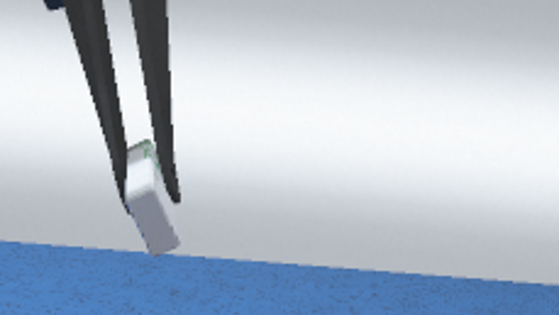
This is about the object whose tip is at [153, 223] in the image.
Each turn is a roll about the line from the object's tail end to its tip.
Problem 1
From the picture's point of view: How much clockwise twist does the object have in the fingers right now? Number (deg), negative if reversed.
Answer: -11
